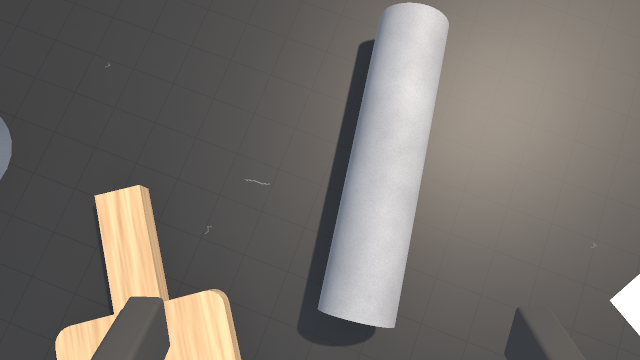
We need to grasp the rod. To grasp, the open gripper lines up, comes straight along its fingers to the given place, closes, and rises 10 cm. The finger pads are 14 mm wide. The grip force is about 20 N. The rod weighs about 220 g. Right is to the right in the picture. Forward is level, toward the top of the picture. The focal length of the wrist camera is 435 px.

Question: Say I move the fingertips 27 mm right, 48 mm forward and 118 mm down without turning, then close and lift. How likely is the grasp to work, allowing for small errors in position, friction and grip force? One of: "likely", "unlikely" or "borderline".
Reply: likely

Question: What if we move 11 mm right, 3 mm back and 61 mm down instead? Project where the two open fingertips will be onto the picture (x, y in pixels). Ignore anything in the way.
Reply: [246, 309] and [471, 315]

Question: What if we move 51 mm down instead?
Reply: [212, 303] and [450, 309]
